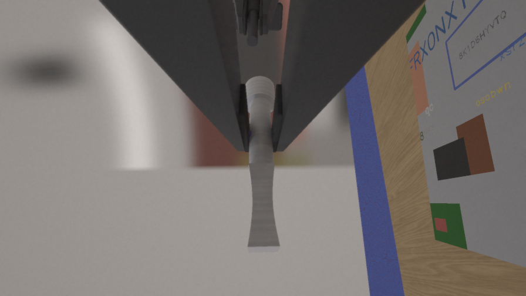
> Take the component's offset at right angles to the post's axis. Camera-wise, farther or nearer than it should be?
Farther

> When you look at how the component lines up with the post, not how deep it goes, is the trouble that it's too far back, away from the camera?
Yes

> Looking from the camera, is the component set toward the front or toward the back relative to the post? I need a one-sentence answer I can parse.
It is set toward the back.

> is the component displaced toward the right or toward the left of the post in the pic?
toward the right

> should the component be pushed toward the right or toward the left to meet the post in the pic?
toward the left
